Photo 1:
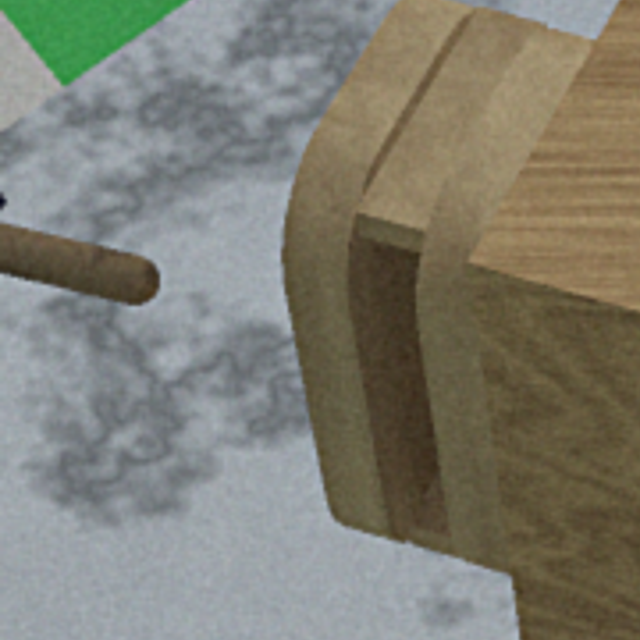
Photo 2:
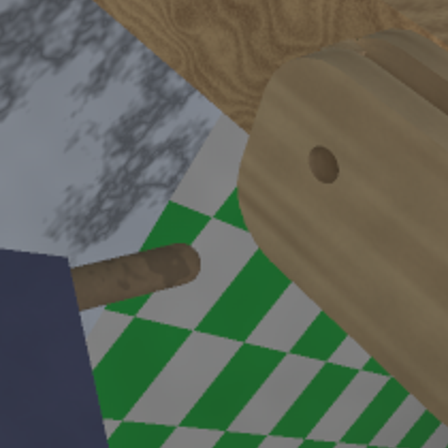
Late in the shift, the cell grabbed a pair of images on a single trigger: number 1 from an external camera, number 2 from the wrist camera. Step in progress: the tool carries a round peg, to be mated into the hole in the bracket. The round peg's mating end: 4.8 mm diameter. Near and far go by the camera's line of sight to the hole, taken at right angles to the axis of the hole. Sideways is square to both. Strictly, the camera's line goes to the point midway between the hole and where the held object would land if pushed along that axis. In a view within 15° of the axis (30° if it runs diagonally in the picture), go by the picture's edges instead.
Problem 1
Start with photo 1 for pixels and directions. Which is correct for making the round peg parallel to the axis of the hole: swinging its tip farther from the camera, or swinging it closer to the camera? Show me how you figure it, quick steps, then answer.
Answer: Tip at (156, 285)
10 mm back along its center line: (64, 263)
If it were straight, that would be at (59, 257)
The difference has a component of 6.1 px farther from the camera
At about 4.65 px/mm, that's 6.1 / 4.65 = 1.3 mm
Its back end leans asin(1.3 / 10) = 7° that way, so its tip points closer to the camera
Answer: farther
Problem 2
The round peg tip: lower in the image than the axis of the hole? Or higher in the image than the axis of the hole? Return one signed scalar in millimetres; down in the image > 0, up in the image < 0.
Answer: 2.2
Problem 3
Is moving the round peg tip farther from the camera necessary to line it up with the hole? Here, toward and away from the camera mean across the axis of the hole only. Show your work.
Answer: Photo 1: tip at (156, 285), hole at (410, 333)
Photo 2: tip at (196, 259), hole at (323, 164)
Let g be the gap along the axis, d the offset away from photo 1's camera, and s the offset downward in photo 1
s ≈ 2.2 mm
In photo 1 it looks 23.7 mm out along the axis: 0.94 g - 0.34 d = 23.7
In photo 2 it looks 4.6 mm across the axis (down is positive): -1.0 d - 0.03 s = 4.6
Solving: g = 23.5 mm, d = -4.7 mm
Answer: yes
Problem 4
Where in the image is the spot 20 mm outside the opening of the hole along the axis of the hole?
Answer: (216, 277)
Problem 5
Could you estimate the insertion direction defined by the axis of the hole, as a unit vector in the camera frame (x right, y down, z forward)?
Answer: [0.95, 0.28, -0.14]
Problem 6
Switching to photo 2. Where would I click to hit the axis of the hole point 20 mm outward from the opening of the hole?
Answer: (213, 209)
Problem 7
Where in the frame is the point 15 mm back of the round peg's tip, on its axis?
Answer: (91, 285)
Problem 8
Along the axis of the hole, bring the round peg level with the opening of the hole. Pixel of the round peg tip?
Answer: (326, 202)
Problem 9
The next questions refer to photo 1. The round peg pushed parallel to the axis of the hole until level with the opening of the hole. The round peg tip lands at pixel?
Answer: (387, 351)
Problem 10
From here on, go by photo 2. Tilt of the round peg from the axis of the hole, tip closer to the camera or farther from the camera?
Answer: closer
